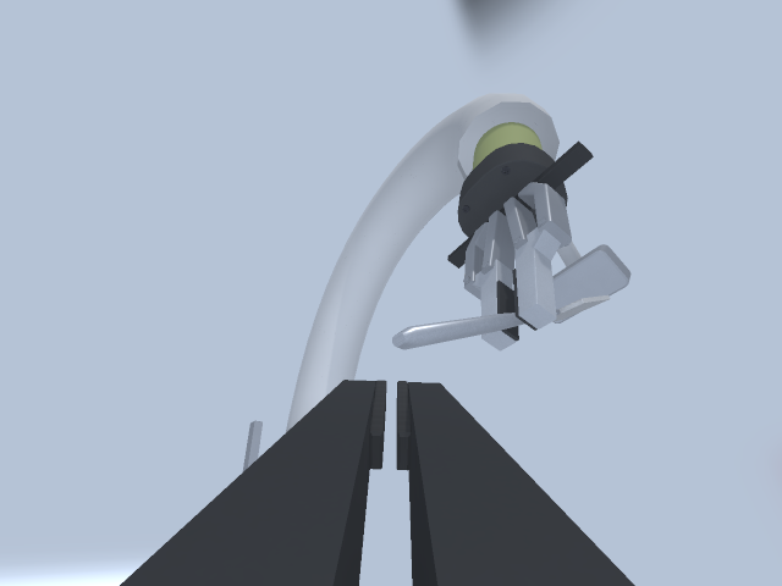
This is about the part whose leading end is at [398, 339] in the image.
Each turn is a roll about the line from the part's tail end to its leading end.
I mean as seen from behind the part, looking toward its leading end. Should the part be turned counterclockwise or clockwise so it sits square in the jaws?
Clockwise
